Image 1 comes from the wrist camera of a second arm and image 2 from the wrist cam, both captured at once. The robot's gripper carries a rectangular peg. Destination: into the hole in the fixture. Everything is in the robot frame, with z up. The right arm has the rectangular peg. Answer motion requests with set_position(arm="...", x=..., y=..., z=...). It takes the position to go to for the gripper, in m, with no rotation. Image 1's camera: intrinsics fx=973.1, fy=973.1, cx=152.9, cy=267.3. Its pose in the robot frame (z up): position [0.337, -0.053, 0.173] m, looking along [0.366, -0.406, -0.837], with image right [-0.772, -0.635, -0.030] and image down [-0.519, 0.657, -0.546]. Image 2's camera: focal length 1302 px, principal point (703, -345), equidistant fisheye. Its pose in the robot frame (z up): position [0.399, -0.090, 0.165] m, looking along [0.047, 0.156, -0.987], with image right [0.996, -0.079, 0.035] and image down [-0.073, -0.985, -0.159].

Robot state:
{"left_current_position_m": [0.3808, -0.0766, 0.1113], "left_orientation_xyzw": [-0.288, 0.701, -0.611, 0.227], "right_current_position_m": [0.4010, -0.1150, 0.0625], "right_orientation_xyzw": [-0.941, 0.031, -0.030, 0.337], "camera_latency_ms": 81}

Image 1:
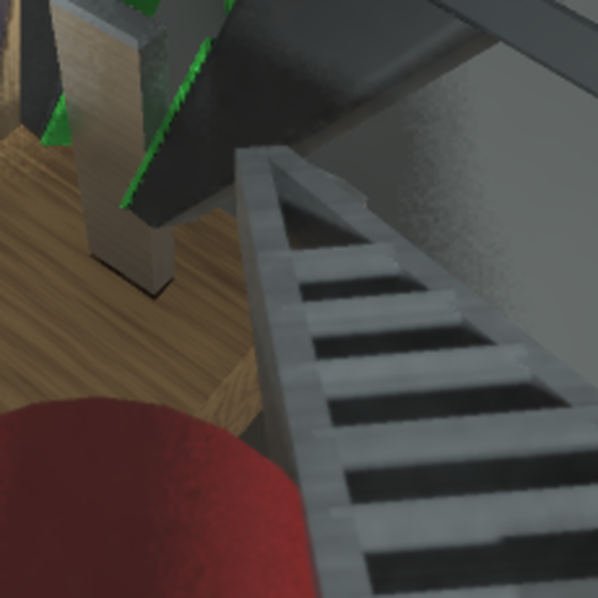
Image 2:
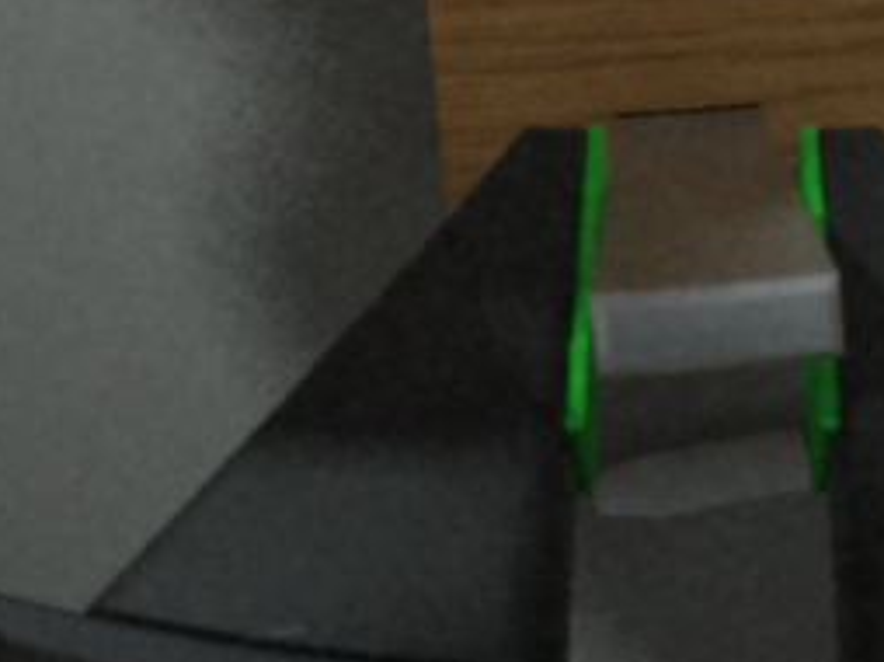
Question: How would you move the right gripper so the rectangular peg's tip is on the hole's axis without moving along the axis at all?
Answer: set_position(arm="right", x=0.4010, y=-0.1149, z=0.0625)
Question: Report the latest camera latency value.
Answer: 81 ms
